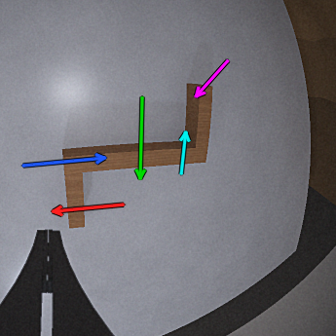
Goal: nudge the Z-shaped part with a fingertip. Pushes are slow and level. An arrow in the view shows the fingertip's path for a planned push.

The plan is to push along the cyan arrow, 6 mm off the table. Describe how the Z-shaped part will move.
It slides, and turns counterclockwise by about 20° (seen from above).
